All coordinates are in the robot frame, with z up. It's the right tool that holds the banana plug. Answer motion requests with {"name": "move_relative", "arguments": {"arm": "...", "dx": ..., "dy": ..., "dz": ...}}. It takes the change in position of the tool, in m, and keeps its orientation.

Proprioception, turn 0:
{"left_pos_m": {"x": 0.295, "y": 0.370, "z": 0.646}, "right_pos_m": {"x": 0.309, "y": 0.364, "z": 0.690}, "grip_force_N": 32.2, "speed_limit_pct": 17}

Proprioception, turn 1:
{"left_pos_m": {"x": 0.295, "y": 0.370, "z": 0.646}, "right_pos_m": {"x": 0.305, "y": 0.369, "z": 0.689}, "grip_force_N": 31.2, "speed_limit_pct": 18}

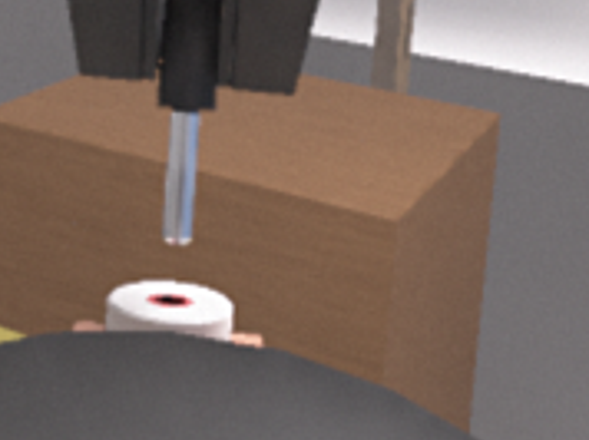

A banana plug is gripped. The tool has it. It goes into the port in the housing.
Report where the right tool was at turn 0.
{"x": 0.309, "y": 0.364, "z": 0.690}
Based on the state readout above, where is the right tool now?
{"x": 0.305, "y": 0.369, "z": 0.689}
